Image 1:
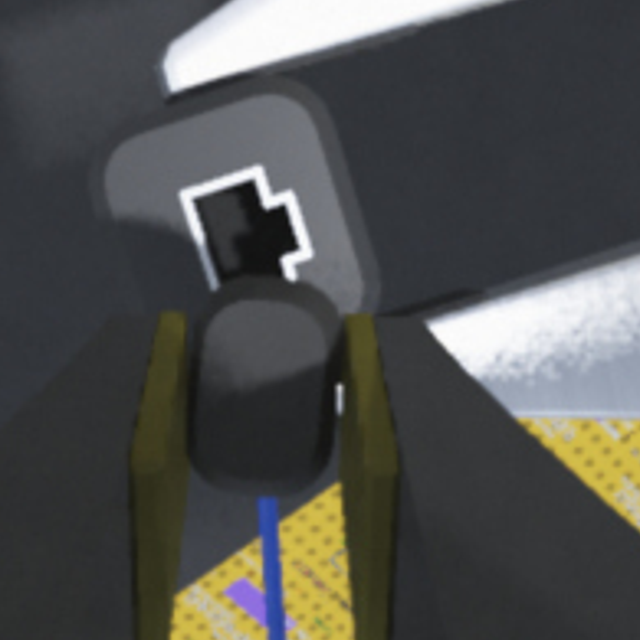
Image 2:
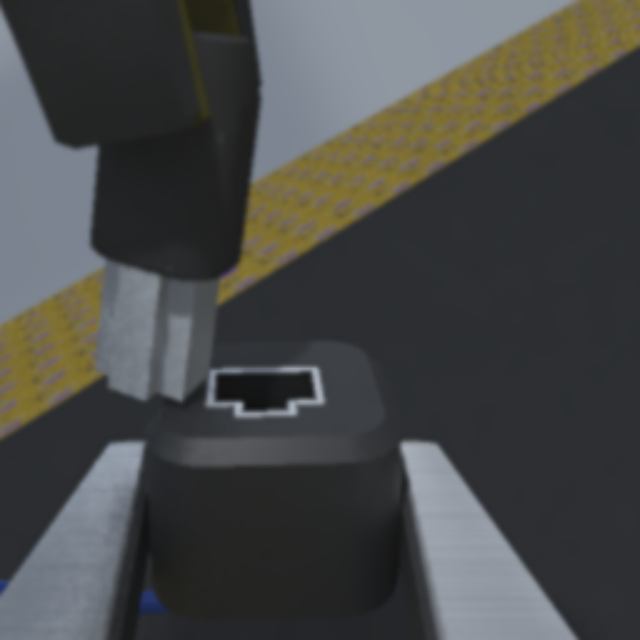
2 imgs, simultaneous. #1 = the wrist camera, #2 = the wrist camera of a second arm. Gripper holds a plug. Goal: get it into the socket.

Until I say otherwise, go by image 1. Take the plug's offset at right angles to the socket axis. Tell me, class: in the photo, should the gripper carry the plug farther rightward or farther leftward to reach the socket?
It should carry it farther leftward.
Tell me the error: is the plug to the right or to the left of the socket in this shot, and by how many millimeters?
To the right, 3.8 millimeters
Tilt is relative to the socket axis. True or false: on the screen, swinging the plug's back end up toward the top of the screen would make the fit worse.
True
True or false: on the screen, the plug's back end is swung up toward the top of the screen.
True
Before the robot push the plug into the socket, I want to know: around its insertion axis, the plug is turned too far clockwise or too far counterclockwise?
Too far clockwise
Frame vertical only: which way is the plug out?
Toward the bottom
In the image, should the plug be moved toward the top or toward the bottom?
Top
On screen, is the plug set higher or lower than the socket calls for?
lower
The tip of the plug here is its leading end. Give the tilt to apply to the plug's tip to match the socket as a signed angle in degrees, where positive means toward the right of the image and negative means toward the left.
-2°
